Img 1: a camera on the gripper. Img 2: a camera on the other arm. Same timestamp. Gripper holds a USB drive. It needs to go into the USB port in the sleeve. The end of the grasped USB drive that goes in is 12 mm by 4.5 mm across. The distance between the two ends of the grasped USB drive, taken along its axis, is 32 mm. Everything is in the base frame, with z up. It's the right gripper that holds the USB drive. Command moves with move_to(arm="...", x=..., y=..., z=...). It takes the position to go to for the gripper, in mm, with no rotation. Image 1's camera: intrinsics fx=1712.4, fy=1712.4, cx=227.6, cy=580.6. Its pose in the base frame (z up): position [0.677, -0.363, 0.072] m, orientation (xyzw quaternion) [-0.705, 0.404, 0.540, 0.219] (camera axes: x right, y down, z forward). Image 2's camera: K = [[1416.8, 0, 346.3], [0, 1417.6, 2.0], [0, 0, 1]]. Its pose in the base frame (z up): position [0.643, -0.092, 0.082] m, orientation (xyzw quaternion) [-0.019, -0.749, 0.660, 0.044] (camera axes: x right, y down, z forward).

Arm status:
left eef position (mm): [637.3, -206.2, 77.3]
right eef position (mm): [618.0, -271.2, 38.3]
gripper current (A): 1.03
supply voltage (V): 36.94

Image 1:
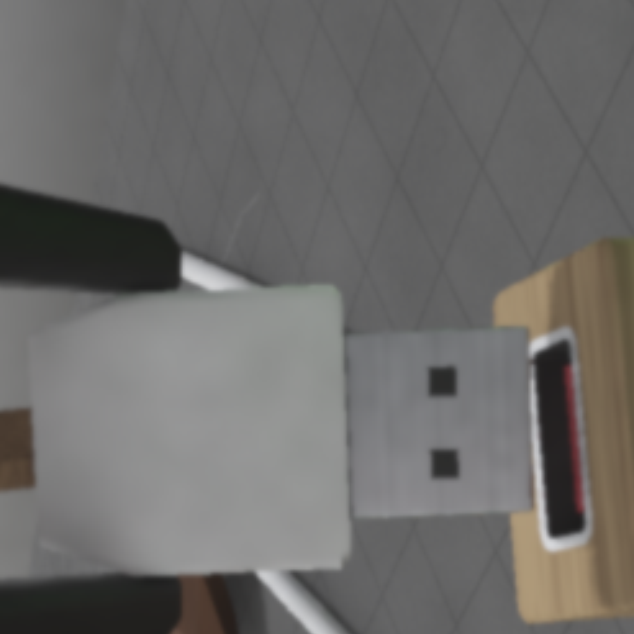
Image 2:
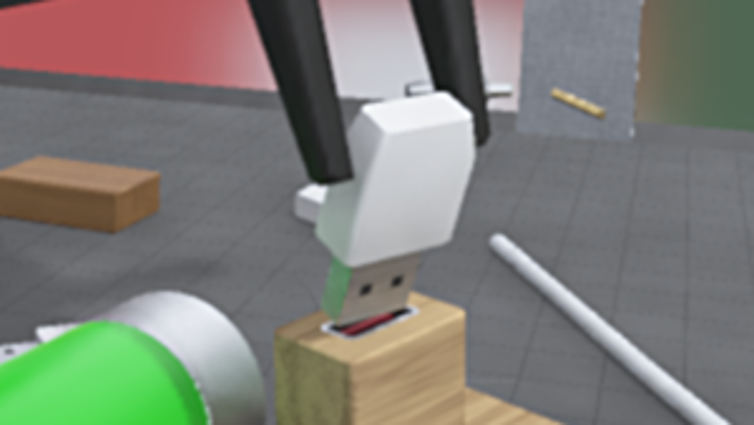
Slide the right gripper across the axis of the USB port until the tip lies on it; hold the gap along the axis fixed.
move_to(arm="right", x=616.9, y=-272.2, z=38.4)
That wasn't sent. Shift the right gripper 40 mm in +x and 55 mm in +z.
move_to(arm="right", x=658.0, y=-271.2, z=93.3)
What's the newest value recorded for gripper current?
1.03 A
